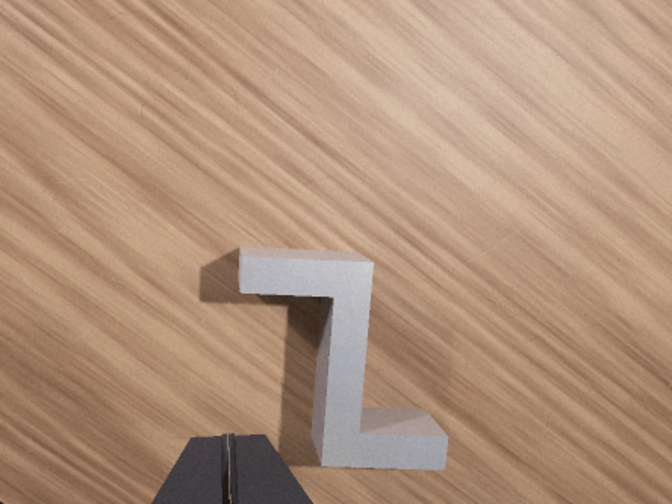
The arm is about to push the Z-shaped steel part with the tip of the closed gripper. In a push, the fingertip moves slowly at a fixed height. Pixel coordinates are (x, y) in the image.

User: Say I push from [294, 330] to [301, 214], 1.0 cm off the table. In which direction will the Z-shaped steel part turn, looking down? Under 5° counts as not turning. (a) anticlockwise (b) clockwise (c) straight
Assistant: b
